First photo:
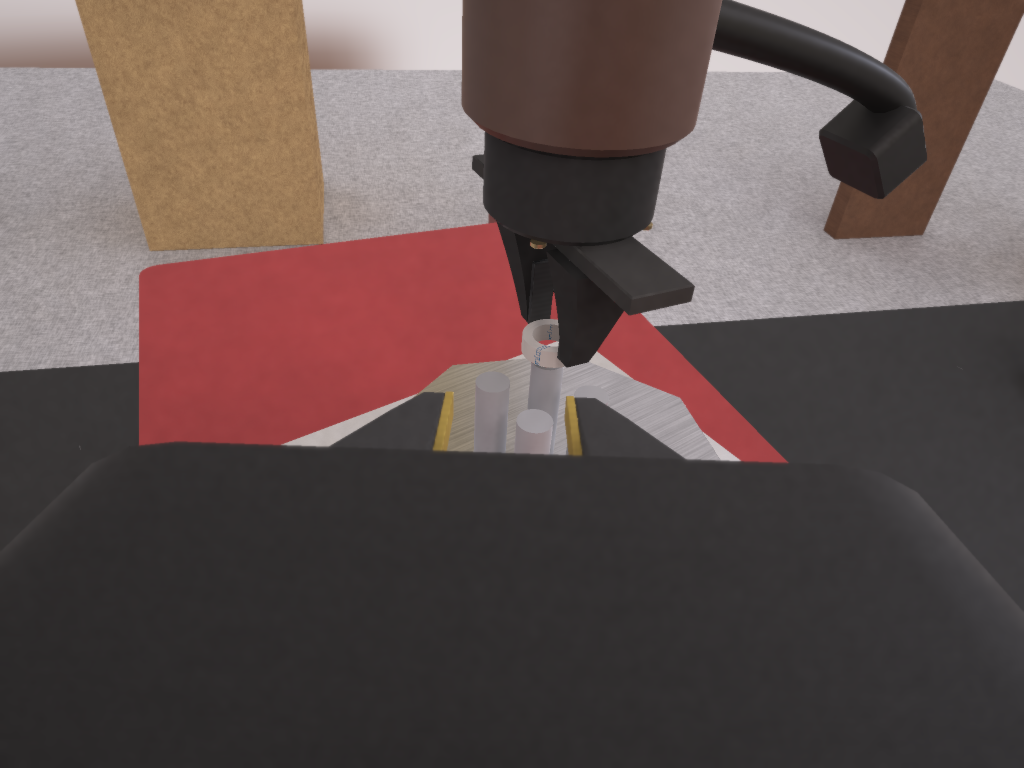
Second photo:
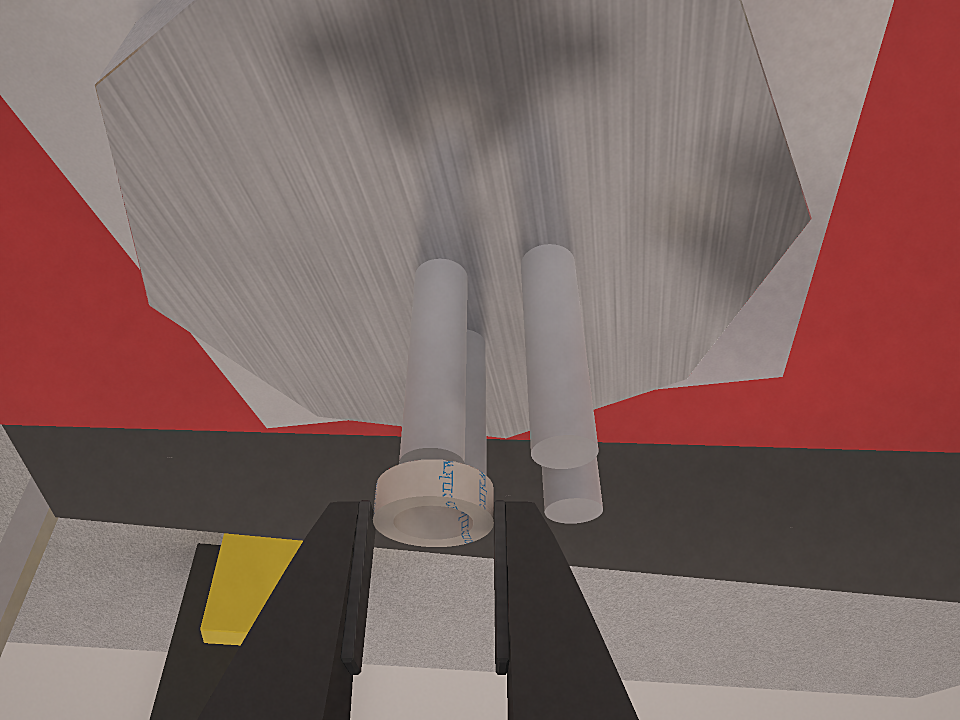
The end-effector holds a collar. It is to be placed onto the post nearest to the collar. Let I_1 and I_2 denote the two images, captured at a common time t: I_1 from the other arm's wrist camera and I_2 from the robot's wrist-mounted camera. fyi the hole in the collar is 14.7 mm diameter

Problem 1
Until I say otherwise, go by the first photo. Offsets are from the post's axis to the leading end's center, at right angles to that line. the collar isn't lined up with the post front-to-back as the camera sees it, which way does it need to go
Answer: back, away from the camera

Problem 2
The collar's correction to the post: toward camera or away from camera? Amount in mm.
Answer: Away from camera, 0.7 mm.
